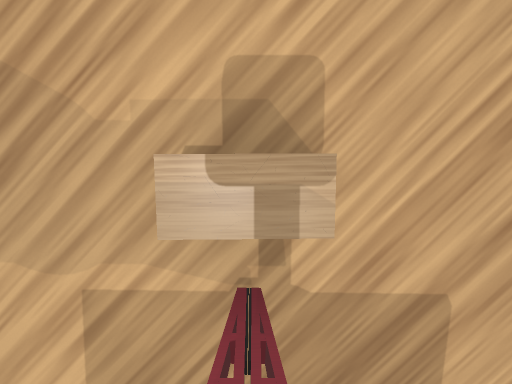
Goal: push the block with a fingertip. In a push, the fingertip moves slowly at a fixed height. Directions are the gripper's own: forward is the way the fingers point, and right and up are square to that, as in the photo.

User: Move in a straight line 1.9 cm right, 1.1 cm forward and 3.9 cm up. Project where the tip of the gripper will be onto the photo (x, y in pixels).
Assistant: (294, 203)

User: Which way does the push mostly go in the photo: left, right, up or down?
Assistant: up

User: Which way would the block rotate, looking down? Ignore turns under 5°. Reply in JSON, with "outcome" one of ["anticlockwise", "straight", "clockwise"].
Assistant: {"outcome": "anticlockwise"}

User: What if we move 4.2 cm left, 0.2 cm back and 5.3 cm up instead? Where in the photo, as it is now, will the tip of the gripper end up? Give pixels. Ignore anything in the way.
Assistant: (133, 179)
